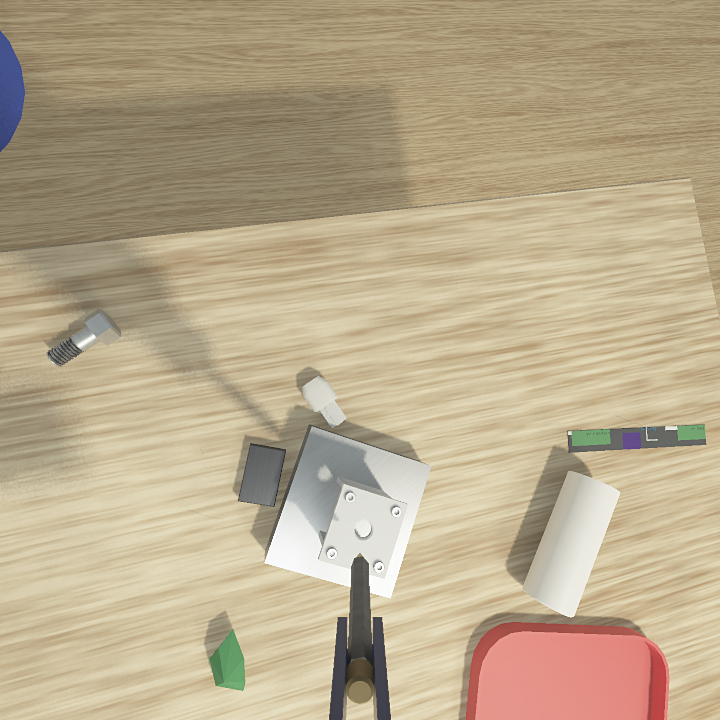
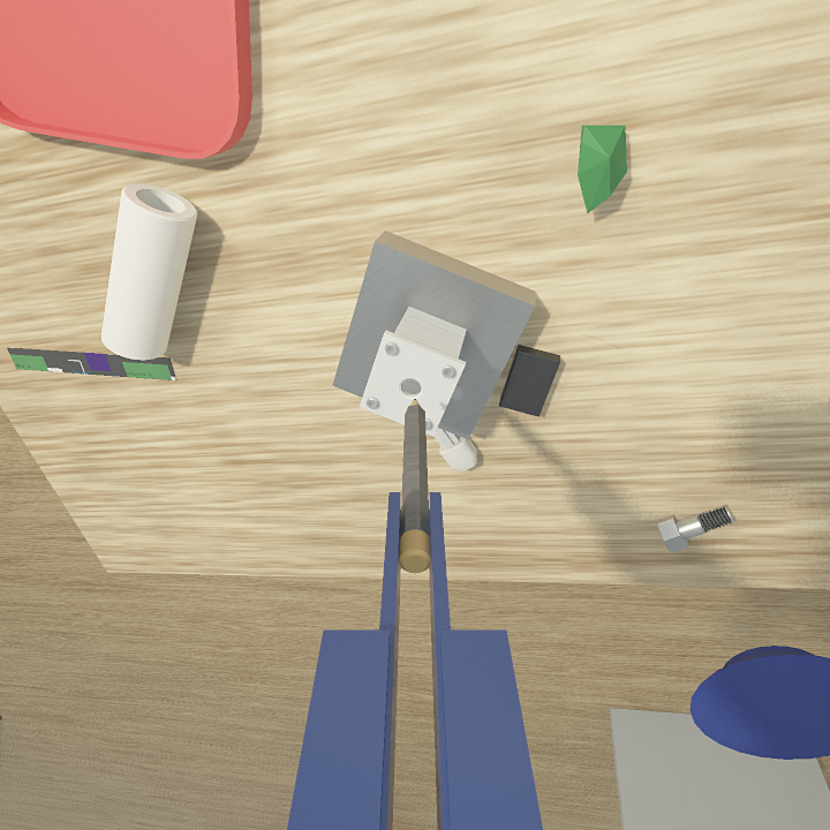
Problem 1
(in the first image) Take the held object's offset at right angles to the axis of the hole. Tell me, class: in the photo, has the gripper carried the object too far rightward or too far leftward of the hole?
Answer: It has carried it too far leftward.
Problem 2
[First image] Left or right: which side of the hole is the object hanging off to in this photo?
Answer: left
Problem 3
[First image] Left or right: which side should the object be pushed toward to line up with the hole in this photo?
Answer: right
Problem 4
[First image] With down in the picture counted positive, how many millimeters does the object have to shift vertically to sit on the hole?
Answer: -6.0 mm
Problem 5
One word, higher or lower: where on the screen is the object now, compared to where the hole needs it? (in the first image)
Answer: lower
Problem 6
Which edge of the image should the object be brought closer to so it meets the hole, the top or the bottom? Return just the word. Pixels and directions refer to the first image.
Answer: top
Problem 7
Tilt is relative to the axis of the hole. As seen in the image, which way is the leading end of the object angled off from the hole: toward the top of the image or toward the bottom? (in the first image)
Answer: top
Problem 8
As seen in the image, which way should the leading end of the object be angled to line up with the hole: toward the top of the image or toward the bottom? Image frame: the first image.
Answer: bottom
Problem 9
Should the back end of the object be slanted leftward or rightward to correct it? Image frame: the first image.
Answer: It should be slanted rightward.
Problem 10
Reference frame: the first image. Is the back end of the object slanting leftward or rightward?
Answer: It slants leftward.
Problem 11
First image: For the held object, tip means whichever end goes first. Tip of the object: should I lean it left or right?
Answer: Left.
